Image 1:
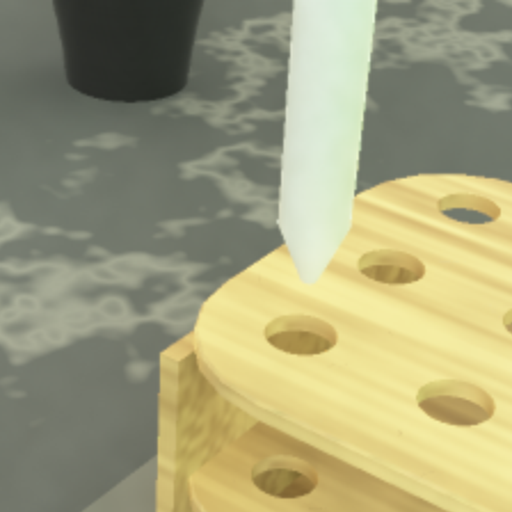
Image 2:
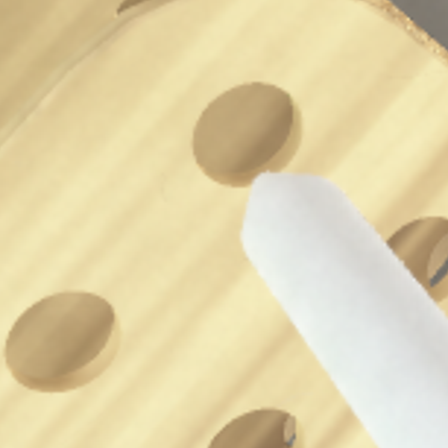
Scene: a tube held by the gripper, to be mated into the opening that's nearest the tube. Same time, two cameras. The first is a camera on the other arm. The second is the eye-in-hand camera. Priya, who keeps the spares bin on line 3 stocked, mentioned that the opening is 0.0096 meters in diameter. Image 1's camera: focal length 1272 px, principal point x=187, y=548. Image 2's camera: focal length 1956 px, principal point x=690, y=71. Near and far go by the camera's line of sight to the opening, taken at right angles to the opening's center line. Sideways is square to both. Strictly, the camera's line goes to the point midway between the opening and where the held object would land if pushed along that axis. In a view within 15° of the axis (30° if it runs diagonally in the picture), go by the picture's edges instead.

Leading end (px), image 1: x=309, y=279
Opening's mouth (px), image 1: x=300, y=334
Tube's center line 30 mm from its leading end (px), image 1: x=331, y=37
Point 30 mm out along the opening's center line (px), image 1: x=326, y=109
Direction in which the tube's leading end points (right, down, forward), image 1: [-0.01, 0.71, 0.70]
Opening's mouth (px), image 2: x=248, y=135
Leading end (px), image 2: x=265, y=184
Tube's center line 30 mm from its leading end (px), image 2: x=404, y=368
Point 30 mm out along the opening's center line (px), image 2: x=390, y=308
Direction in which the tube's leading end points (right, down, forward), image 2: [-0.48, -0.37, 0.80]
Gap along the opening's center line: 9.2 mm
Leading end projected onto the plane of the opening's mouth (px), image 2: x=227, y=136
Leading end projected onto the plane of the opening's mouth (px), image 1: x=301, y=342

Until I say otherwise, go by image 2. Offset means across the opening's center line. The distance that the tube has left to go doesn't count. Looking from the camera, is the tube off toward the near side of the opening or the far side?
Near side

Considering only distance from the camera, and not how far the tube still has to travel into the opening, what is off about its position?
It is too close to the camera

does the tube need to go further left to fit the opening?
no

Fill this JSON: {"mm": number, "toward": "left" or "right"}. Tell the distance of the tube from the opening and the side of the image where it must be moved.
{"mm": 1.4, "toward": "right"}

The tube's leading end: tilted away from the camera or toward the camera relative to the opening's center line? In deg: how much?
Away, 2 degrees

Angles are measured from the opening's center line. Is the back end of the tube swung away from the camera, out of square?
No

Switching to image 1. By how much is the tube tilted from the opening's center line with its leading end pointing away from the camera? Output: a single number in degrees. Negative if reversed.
2

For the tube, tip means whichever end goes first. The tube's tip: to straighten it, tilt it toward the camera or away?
Toward, by 2°.

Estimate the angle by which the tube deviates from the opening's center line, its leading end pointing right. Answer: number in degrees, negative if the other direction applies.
1
